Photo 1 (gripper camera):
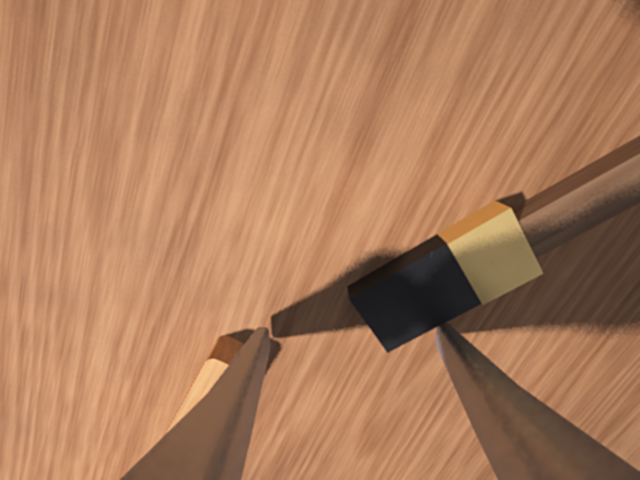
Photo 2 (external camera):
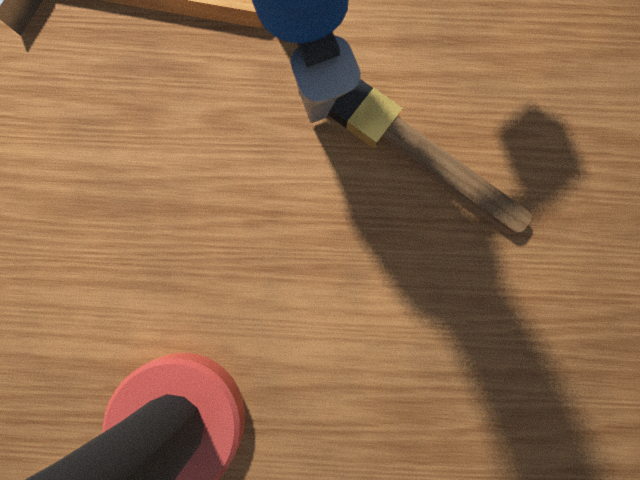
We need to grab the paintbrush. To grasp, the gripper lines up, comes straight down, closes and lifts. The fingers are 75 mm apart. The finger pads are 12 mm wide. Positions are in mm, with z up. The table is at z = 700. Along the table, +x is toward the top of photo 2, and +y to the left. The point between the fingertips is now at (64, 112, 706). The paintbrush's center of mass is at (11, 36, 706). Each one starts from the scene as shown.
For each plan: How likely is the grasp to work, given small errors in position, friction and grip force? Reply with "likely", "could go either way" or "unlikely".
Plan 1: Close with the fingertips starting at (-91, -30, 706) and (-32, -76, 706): unlikely
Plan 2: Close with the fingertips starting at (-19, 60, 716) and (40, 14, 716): unlikely
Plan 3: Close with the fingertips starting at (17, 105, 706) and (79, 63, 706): likely
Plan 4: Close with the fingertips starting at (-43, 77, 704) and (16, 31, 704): could go either way
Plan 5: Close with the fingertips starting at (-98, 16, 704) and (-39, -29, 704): unlikely
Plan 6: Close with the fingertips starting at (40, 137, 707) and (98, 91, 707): unlikely
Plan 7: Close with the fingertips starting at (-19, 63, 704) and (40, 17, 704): likely
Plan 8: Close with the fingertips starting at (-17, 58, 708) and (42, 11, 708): likely
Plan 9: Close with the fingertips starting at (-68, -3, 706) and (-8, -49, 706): likely
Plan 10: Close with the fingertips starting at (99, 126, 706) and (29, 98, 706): unlikely
